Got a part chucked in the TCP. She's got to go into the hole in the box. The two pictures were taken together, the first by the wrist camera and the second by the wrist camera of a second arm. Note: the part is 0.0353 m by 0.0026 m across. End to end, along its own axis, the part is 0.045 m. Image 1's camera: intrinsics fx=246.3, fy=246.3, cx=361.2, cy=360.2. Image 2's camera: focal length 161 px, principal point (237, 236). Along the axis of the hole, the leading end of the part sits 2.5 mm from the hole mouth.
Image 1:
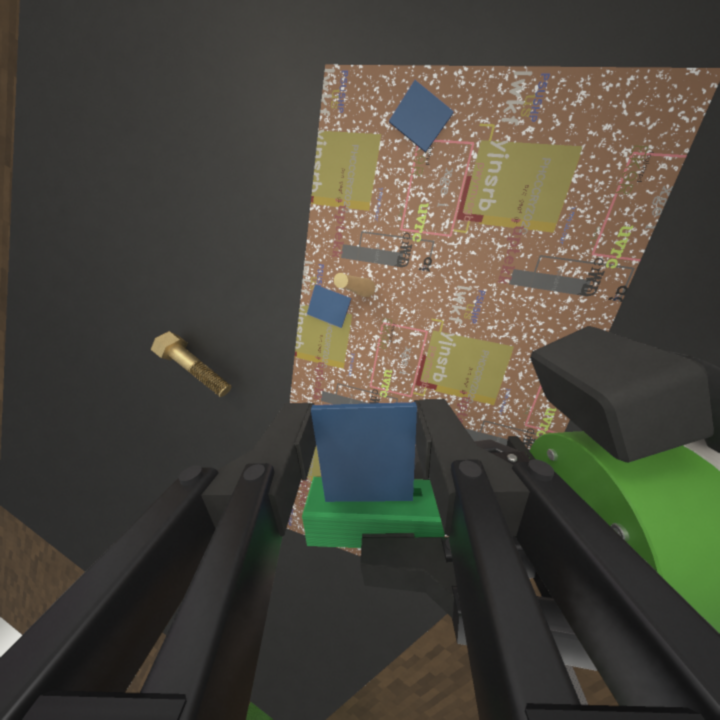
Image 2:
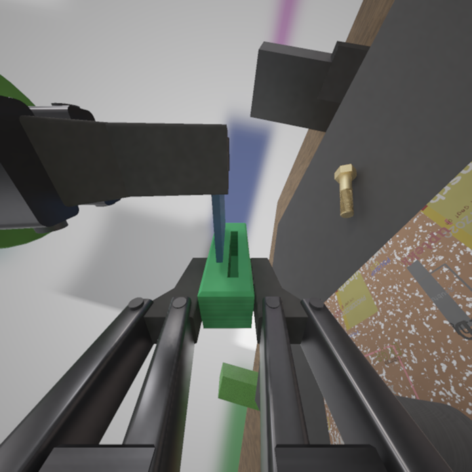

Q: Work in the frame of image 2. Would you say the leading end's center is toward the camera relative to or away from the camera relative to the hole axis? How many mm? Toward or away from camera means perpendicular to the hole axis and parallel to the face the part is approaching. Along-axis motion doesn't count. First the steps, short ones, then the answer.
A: Image 2: leading end at (221, 240), hole at (233, 249)
Image 1: leading end at (368, 498), hole at (378, 490)
Let g be the gap along the axis, d the offset away from image 2's camera, and s the offset to the right in image 2
s ≈ -5.6 mm
In image 2 it looks 4.4 mm out along the axis: 0.82 g + 0.57 d + 0.03 s = 4.4
In image 1 it looks -4.0 mm across the axis (right is positive): -1.0 d - 0.07 s = -4.0
Solving: g = 2.5 mm, d = 4.4 mm
Answer: Away, 4.4 mm

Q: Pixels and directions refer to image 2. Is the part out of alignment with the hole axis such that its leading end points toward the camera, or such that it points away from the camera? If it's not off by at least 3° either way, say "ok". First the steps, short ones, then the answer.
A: If it were straight, the part would be seen about 59° from end-on
It's seen about 60° from end-on
Its back end leans 60 - 59 = 1° away from the camera, so its leading end points toward the camera
Answer: ok

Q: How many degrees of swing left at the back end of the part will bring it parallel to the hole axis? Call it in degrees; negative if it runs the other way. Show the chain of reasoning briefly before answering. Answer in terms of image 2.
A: Leading end at (221, 240)
20 mm back along its center line: (219, 200)
If it were straight, that would be at (219, 200)
The difference has a component of 0.2 px right
At about 2.35 px/mm, that's 0.2 / 2.35 = 0.1 mm
Its back end leans asin(0.1 / 20) = 0° that way
Answer: 0
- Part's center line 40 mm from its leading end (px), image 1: (364, 417)
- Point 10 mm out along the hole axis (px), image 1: (378, 473)
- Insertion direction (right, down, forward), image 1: [0.03, 0.92, 0.39]
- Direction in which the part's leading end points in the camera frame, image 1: [0.05, 0.92, 0.39]
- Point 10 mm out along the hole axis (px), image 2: (233, 230)
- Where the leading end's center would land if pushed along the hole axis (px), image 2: (222, 244)
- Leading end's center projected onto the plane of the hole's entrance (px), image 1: (368, 503)

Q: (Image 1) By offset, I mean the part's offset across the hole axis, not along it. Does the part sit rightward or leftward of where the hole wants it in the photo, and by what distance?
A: Leftward, 4.2 mm

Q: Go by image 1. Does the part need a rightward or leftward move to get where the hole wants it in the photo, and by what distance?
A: Rightward, 4.2 mm
